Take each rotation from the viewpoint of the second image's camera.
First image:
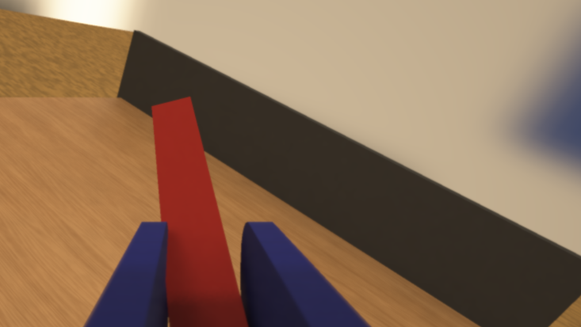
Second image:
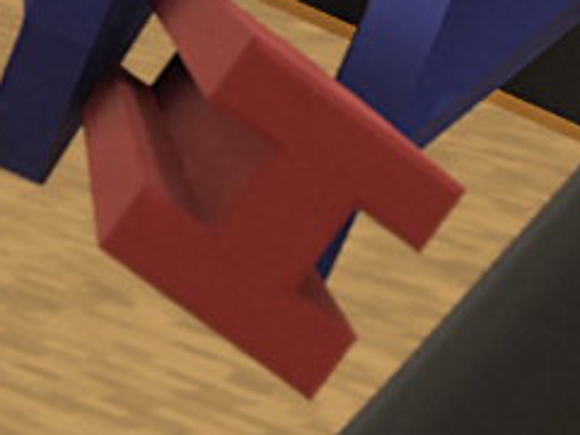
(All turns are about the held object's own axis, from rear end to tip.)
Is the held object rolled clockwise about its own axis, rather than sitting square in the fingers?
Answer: yes
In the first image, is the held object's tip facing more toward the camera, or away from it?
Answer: away
